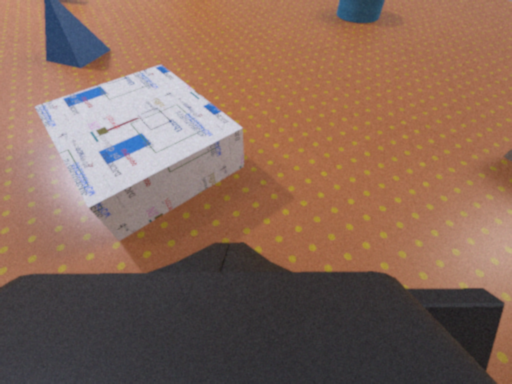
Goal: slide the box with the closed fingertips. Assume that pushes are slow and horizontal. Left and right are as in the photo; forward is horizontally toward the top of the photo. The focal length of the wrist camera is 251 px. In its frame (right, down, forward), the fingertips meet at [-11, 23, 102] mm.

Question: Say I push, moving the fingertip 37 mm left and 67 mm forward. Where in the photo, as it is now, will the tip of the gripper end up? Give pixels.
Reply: [173, 139]

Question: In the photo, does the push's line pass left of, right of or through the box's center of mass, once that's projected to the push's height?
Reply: Right of it

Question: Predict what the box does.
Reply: It slides, and turns counterclockwise by about 15° (seen from above).
